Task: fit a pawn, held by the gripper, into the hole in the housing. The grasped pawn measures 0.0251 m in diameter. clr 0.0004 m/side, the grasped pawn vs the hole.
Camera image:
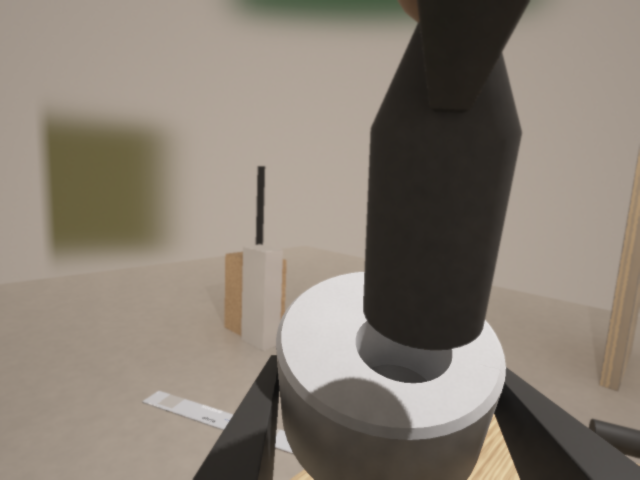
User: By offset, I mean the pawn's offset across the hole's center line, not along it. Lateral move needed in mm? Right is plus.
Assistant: -3 mm
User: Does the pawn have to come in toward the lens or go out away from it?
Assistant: out
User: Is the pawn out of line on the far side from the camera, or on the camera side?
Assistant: On the camera side, 12 mm.
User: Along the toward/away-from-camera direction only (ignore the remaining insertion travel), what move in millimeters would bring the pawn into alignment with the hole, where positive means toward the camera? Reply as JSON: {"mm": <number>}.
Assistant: {"mm": -12}
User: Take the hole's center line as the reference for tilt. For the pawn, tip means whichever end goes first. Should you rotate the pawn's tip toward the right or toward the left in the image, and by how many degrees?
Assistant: Toward the left, 2°
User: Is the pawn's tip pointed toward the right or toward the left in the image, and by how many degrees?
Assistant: Toward the right, 2°
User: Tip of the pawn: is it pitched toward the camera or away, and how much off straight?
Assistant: Toward, 5°
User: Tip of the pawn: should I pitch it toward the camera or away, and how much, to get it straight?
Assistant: Away, 5°
